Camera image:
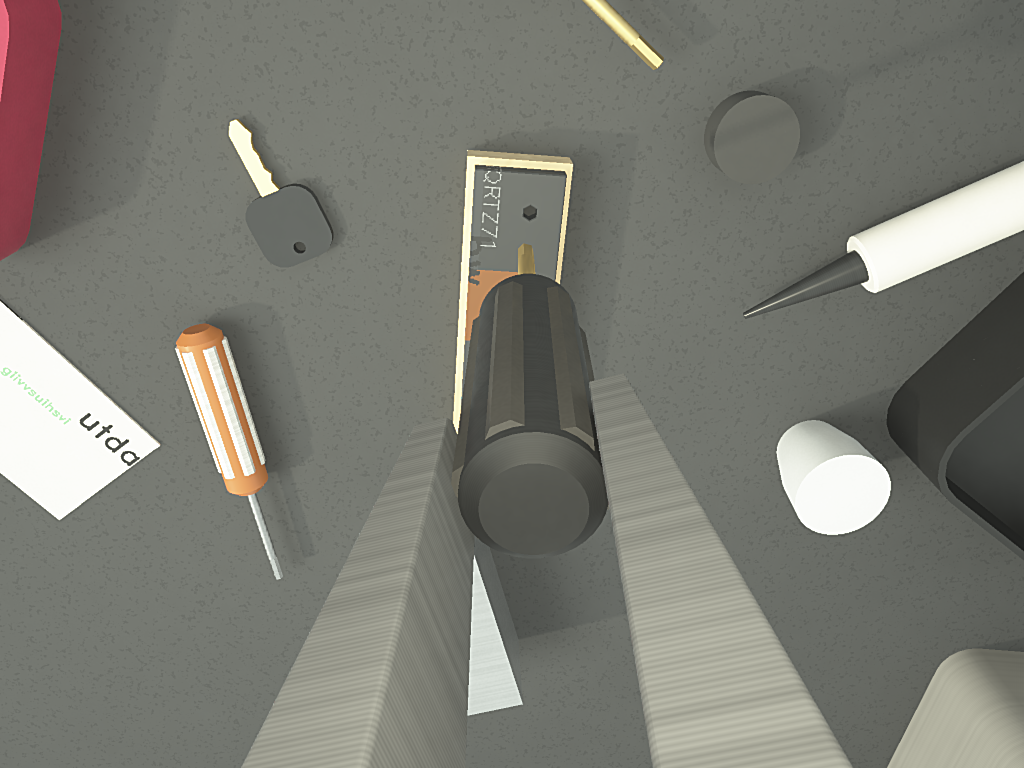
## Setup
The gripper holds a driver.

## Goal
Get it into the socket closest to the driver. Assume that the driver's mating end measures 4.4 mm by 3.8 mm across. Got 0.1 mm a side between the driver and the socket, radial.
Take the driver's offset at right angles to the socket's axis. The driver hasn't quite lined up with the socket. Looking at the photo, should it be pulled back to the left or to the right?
It should be pulled back to the right.

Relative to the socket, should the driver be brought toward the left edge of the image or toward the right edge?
It should be brought toward the right edge.

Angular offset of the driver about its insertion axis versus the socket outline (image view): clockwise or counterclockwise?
counterclockwise

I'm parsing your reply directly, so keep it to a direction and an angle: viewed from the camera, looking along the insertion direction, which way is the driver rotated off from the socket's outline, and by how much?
counterclockwise 20°

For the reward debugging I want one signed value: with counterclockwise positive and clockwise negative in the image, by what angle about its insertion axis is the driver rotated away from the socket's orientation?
20°

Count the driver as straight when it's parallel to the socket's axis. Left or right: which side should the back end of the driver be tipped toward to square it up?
Right

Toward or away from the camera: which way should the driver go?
Toward the camera

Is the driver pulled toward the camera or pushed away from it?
pushed

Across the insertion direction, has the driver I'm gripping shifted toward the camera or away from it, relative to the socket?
It has shifted away from the camera.
